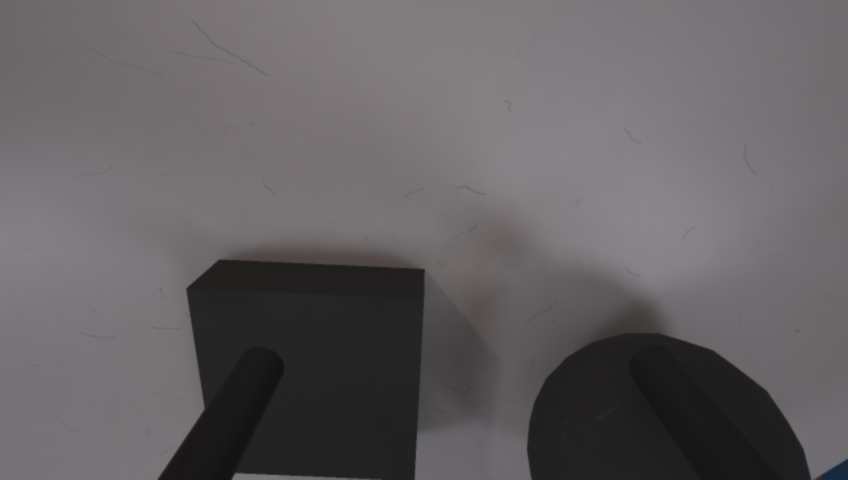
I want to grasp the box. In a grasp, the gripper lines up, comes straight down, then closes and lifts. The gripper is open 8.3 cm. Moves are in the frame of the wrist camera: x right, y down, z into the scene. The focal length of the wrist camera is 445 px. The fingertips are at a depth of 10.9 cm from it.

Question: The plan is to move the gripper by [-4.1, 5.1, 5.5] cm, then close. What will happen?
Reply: A finger catches its edge, and pushes it aside.

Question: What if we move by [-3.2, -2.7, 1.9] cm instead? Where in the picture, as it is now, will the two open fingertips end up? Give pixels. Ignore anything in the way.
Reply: [196, 250] and [484, 247]

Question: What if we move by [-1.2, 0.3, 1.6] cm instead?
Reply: [262, 356] and [558, 354]

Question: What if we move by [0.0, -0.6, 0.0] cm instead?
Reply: [286, 337] and [625, 335]
